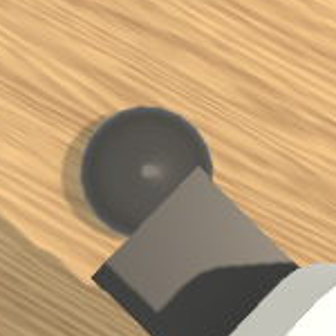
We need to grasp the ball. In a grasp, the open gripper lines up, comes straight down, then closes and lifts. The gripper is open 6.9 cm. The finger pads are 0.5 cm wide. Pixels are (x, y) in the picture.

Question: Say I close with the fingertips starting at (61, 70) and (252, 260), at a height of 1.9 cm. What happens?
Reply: It's held firmly, and lifts cleanly.
